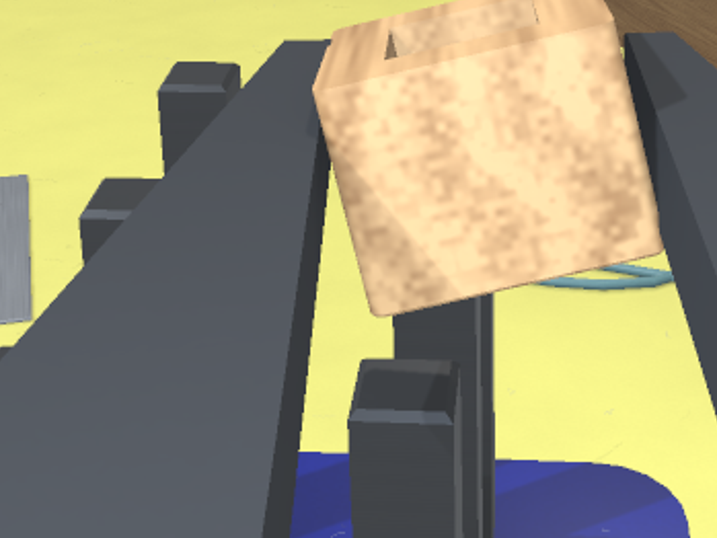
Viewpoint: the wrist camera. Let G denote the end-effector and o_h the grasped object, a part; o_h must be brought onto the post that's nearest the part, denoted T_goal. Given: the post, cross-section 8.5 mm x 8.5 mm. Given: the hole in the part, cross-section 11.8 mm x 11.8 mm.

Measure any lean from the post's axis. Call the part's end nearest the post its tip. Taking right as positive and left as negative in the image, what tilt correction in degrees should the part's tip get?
-13°
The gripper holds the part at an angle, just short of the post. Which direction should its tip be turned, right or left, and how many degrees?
Left, 13 degrees
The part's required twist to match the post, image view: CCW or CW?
CW
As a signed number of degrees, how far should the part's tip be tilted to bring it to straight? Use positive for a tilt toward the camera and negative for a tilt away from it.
-10°
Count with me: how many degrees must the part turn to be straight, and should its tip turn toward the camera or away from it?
10 degrees, away from the camera.
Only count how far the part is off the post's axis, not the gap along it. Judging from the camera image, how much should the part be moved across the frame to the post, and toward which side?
8.9 mm toward the left
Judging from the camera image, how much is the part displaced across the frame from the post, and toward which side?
8.9 mm toward the right
